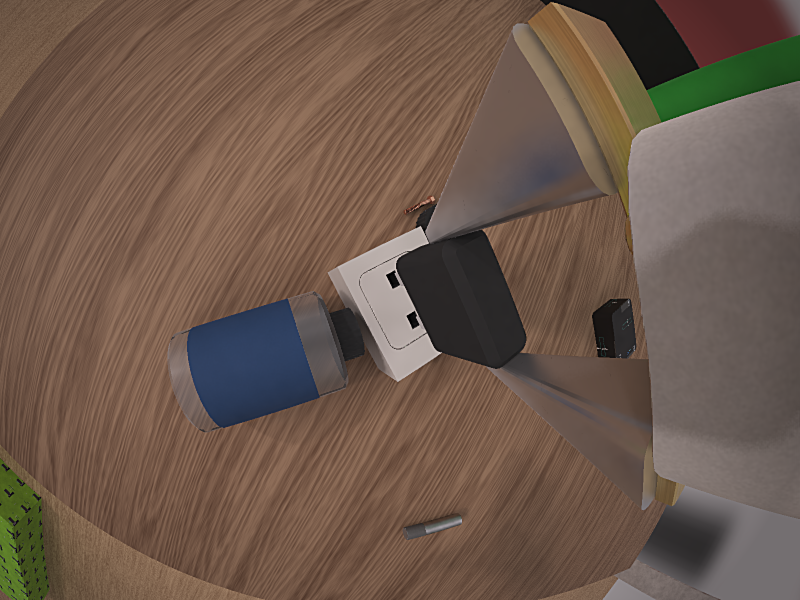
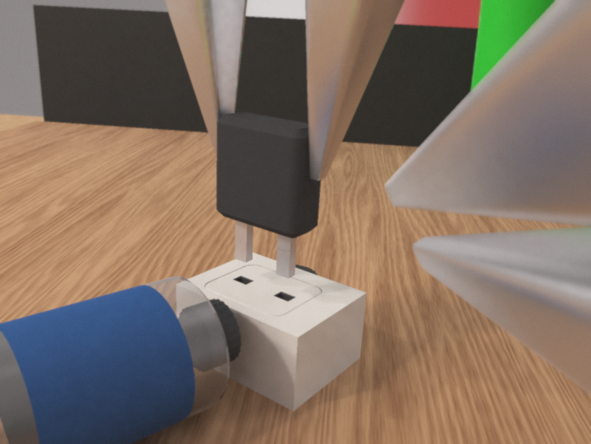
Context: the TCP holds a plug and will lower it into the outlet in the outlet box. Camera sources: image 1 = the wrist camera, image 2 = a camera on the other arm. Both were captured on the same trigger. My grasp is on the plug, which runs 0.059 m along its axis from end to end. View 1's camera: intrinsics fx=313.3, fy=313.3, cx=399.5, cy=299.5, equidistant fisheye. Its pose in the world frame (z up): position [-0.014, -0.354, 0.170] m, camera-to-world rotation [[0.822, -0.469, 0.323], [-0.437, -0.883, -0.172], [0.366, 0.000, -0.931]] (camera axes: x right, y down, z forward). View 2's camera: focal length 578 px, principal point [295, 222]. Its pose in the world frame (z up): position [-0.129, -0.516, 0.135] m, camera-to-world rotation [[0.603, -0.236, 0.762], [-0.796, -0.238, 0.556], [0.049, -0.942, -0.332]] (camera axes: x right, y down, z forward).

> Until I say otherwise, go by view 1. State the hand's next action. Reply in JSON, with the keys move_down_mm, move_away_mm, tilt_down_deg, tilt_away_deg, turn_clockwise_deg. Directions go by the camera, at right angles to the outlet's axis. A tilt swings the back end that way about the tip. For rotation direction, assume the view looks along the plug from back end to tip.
{"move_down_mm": 0.2, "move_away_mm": 0.1, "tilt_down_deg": 0, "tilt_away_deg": 0, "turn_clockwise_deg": 0}
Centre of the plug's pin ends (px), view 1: [411, 299]
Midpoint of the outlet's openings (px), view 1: [404, 300]
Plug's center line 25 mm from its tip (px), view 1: [437, 299]
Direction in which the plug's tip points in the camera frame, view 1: [-0.37, 0.00, 0.93]
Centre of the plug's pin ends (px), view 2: [263, 267]
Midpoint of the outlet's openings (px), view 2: [263, 288]
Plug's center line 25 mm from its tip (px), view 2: [266, 208]
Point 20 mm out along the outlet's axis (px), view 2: [265, 242]
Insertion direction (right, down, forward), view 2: [-0.05, 0.94, 0.33]
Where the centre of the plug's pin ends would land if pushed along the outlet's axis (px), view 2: [263, 287]
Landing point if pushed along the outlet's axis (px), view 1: [403, 299]
